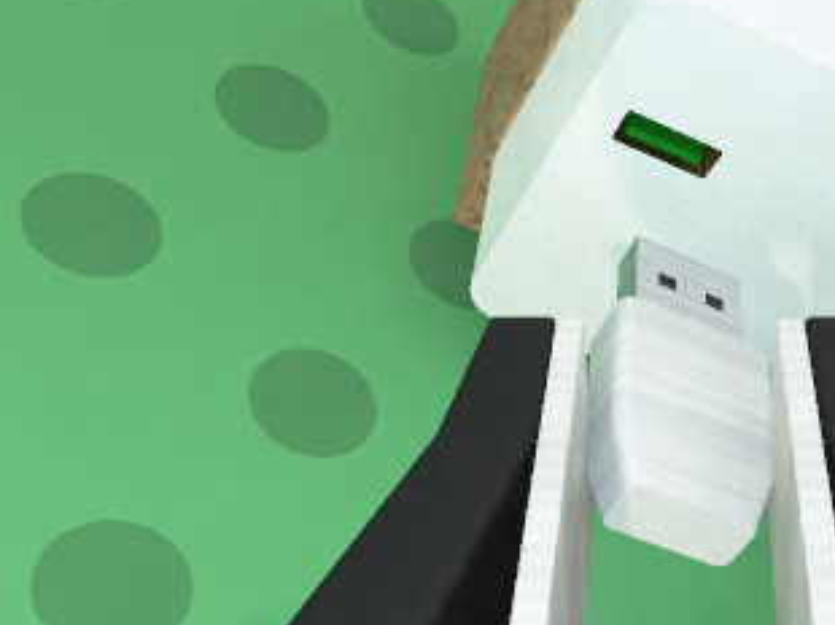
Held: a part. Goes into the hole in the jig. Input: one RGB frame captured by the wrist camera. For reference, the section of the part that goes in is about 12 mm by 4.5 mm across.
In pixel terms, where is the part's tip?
(679, 272)
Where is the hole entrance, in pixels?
(667, 145)
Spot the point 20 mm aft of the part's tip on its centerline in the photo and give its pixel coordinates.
(679, 407)
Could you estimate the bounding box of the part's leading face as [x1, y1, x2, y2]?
[617, 233, 741, 309]
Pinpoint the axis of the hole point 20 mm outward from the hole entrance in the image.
(658, 272)
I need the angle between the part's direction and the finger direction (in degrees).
9
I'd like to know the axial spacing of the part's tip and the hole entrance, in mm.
24
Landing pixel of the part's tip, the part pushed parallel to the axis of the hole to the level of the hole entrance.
(689, 113)
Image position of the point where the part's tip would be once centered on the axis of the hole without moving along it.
(656, 303)
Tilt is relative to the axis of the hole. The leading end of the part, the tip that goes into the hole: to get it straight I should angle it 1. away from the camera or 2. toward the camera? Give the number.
2
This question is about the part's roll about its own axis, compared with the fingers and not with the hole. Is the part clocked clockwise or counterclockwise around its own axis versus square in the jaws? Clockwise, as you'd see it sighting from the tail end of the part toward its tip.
clockwise
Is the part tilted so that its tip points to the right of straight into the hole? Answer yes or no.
no
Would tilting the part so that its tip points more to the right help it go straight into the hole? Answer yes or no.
yes
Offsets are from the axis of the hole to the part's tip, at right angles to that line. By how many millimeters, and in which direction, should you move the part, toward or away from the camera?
5 mm away from the camera
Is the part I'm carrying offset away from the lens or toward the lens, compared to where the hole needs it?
It's offset toward the lens.
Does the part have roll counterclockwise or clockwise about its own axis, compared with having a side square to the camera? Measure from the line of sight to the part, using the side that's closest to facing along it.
clockwise
